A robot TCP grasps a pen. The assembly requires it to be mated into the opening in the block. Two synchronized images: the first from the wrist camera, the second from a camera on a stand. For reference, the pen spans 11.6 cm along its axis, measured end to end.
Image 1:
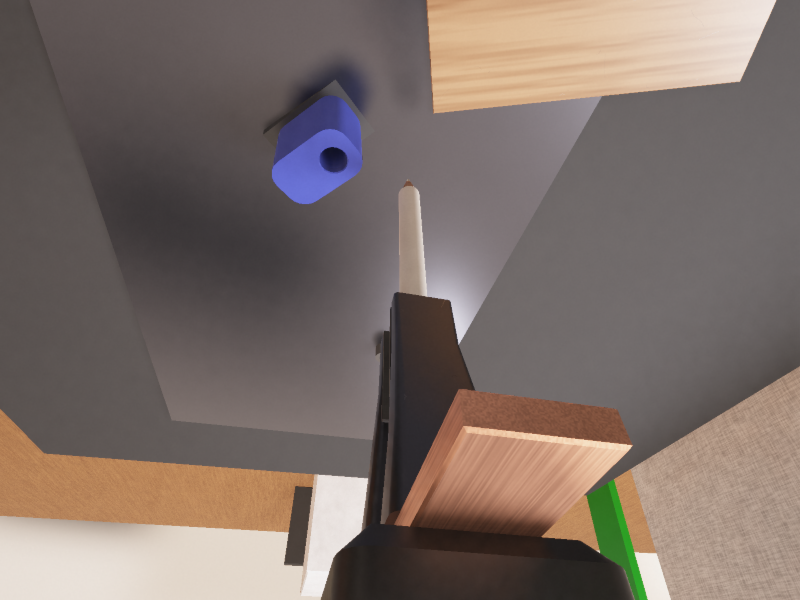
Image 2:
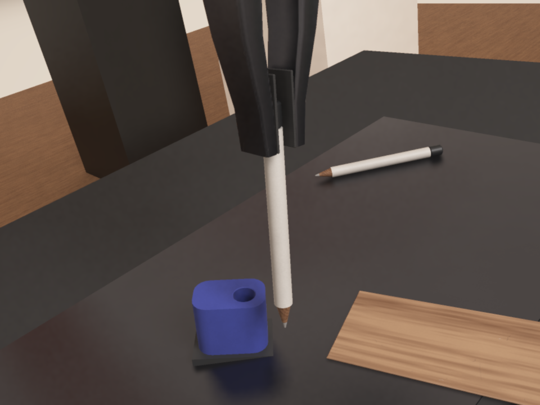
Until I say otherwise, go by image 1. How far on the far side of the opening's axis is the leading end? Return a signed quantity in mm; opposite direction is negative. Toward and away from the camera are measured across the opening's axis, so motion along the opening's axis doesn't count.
+13
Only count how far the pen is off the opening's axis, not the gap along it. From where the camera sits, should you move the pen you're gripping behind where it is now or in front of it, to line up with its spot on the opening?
In front
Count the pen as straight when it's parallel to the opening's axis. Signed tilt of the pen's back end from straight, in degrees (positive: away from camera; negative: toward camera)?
-5°
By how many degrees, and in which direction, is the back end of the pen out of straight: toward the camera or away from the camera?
5°, toward the camera
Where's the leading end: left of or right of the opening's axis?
right
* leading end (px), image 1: [408, 179]
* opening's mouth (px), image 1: [333, 160]
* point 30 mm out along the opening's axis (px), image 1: [332, 199]
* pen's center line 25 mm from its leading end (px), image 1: [409, 207]
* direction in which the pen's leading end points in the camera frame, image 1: [-0.01, -0.67, 0.75]
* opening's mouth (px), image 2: [244, 294]
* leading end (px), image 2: [284, 327]
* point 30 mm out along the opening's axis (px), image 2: [240, 249]
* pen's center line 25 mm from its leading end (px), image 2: [282, 285]
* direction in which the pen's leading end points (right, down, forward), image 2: [0.06, 0.92, 0.39]
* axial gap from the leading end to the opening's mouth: 0 mm
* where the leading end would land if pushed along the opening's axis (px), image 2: [284, 327]
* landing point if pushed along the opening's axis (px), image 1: [408, 179]
